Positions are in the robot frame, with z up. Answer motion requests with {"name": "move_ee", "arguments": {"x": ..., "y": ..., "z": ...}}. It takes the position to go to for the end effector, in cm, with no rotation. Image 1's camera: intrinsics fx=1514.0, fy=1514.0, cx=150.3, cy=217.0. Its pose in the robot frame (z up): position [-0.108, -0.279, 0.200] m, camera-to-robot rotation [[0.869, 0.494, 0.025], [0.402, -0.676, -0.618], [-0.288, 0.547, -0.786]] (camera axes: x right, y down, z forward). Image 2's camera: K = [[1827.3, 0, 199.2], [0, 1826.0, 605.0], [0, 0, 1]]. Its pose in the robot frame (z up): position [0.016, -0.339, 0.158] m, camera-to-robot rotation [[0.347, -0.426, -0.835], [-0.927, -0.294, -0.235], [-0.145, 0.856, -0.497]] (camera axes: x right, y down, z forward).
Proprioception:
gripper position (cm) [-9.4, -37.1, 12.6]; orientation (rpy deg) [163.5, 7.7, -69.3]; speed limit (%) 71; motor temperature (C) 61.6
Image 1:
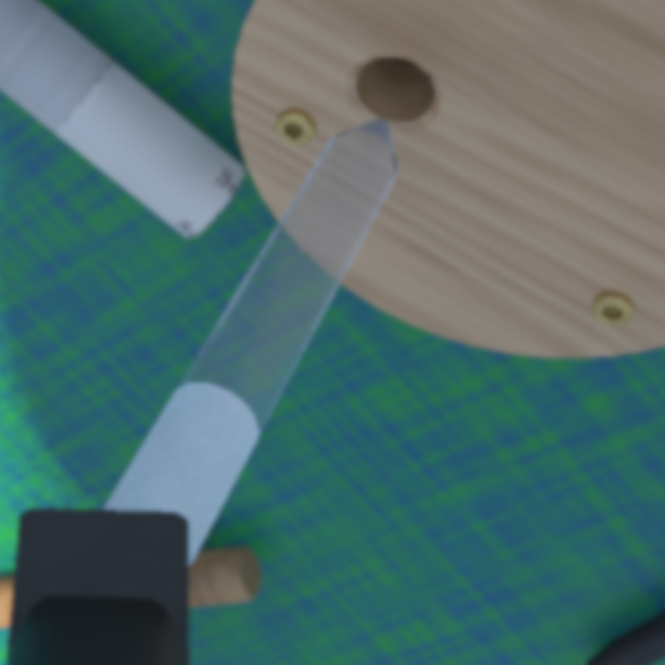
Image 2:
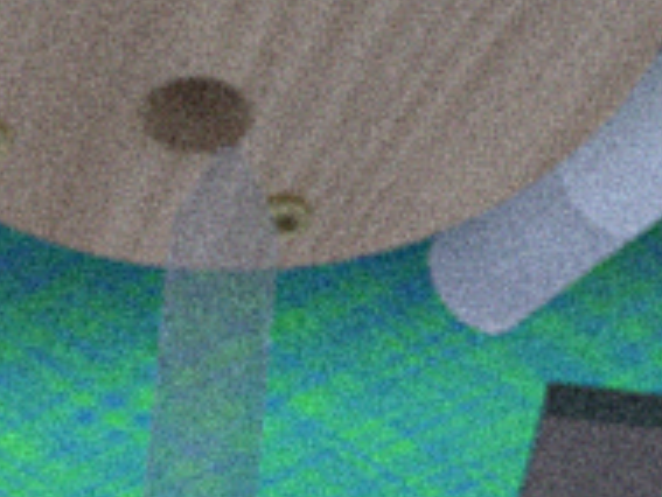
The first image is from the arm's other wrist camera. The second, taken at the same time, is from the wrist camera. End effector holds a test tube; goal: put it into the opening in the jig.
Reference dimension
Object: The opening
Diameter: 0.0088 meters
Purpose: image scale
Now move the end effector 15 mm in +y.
{"name": "move_ee", "arguments": {"x": -9.4, "y": -35.6, "z": 12.6}}
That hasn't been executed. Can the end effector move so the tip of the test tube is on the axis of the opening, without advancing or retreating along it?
{"name": "move_ee", "arguments": {"x": -9.5, "y": -36.8, "z": 12.6}}
